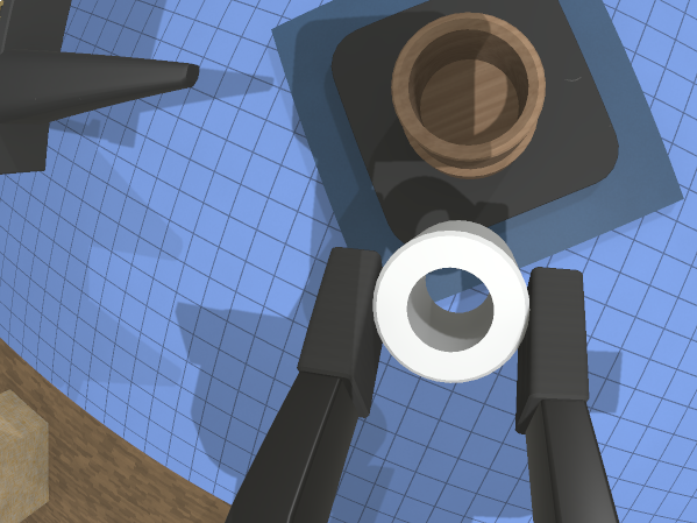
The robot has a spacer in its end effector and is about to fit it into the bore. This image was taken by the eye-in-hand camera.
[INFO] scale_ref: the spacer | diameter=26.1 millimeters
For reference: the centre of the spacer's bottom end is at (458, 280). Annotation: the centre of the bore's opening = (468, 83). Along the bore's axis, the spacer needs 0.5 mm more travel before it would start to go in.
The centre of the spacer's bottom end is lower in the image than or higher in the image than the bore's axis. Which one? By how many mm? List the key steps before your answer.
Lower end at (458, 280), bore at (468, 83)
Gap along the axis ≈ 0.5 mm
Pushed straight in, it lands at (458, 280)
Its miss has a component of 199.1 px toward the bottom of the picture
Scale that way ≈ 4.65 px/mm
Offset = 199.1 / 4.65 = 42.8 mm
Final answer: 42.8 mm lower

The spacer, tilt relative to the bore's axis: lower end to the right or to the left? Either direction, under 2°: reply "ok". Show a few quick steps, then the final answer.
Lower end at (458, 280)
20 mm back along its center line: (452, 301)
If it were straight, that would be at (454, 298)
The difference has a component of 2.1 px to the left
At about 5.66 px/mm, that's 2.1 / 5.66 = 0.4 mm
Its upper end leans asin(0.4 / 20) = 1° that way, so its lower end points to the right
Final answer: ok
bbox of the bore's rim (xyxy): [407, 26, 529, 144]
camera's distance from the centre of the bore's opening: 11.0 cm
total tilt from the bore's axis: 2°
